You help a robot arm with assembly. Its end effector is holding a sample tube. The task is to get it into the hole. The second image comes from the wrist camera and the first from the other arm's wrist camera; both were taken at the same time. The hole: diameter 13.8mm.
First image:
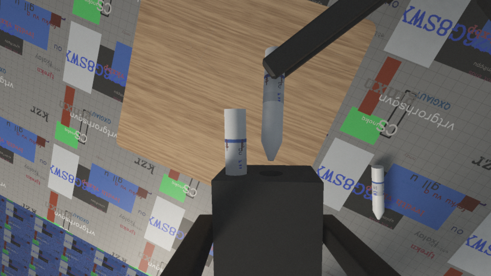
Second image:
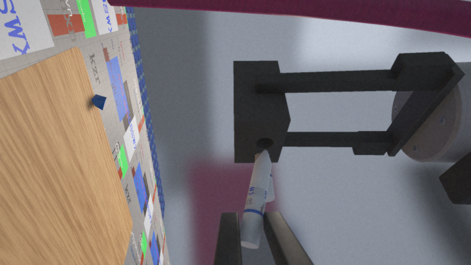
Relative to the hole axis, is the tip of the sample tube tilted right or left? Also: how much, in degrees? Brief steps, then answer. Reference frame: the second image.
Tip at [265, 151]
50 mm back along its center line: [253, 216]
If it were straight, that would be at [273, 219]
The difference has a component of 19.6 px left
At about 1.63 px/mm, that's 19.6 / 1.63 = 12.0 mm
Its back end leans asin(12.0 / 50) = 14° that way, so its tip points right
=> Right, 14 degrees

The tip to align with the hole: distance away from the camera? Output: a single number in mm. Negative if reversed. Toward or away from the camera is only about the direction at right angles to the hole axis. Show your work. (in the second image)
The second image: tip at [265, 151], hole at [264, 143]
The first image: tip at [270, 160], hole at [271, 173]
Let g be the gap along the axis, d the offset away from the second image's camera, and s the offset to the right in the second image
s ≈ 0.0 mm
In the second image it looks 6.0 mm out along the axis: 0.83 g + 0.57 d = 6.0
In the first image it looks -0.1 mm across the axis (right is positive): -0.99 d + 0.16 s = -0.1
Solving: g = 7.2 mm, d = 0.1 mm
=> -0.1

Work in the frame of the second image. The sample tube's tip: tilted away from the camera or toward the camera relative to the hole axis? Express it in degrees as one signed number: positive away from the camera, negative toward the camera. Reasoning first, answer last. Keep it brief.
If it were straight, the sample tube would be seen about 58° from end-on
It's seen about 54° from end-on
Its back end leans 58 - 54 = 4° toward the camera, so its tip points away from the camera
=> 4

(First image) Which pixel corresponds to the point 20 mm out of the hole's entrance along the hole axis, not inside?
[270, 138]

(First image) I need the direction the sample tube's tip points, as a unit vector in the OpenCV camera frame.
[-0.06, 0.99, -0.15]

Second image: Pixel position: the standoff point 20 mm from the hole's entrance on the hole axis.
[267, 166]

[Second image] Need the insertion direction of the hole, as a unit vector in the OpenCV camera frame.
[-0.02, -0.80, 0.61]

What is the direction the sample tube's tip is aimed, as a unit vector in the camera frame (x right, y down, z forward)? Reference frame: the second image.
[0.23, -0.75, 0.62]

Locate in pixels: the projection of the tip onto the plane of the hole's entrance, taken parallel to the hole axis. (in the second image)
[264, 143]

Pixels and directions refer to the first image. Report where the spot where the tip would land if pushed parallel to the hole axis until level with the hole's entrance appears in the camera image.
[270, 173]

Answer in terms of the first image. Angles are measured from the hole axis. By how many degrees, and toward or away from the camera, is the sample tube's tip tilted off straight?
15 degrees, toward the camera.

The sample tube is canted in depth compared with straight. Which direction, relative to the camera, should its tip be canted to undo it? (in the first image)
Away from the camera
